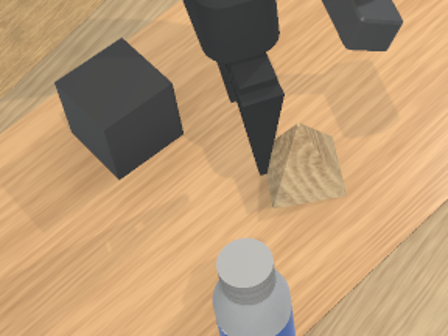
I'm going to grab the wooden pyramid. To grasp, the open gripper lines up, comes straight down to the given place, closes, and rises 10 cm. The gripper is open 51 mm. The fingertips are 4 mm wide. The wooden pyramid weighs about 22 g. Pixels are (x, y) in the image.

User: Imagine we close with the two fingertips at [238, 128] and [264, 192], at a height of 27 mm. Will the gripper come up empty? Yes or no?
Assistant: Yes
